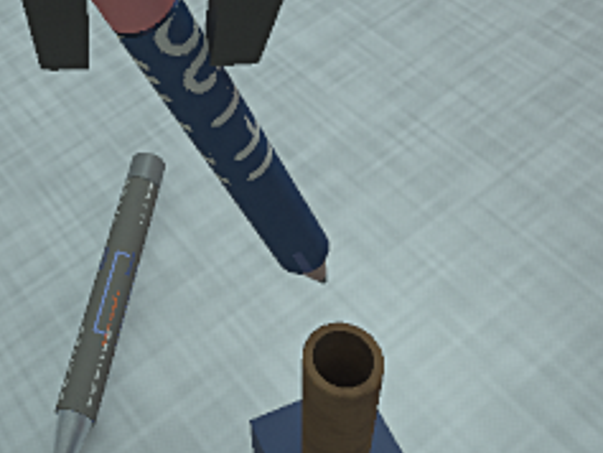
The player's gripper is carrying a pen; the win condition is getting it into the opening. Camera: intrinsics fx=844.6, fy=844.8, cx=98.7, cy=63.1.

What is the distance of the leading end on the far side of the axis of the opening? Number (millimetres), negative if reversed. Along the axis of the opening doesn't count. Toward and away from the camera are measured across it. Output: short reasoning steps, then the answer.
Leading end at (323, 281), opening at (343, 358)
Gap along the axis ≈ 0.3 mm
Pushed straight in, it lands at (323, 282)
Its miss has a component of 72.8 px away from the camera
Scale that way ≈ 4.69 px/mm
Offset = 72.8 / 4.69 = 15.5 mm
So: +15.5
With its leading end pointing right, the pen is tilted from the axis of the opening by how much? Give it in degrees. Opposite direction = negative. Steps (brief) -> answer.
Leading end at (323, 281)
50 mm back along its center line: (234, 146)
If it were straight, that would be at (330, 127)
The difference has a component of 94.3 px left
At about 6.24 px/mm, that's 94.3 / 6.24 = 15.1 mm
Its top leans asin(15.1 / 50) = 18° that way, so its leading end points right
So: +18
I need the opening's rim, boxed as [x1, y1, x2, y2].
[312, 330, 374, 388]
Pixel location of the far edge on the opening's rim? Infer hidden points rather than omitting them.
(344, 330)
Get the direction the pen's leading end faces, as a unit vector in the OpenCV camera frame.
[0.47, 0.61, 0.64]
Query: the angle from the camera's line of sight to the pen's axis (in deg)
30
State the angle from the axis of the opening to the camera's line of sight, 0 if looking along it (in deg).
25
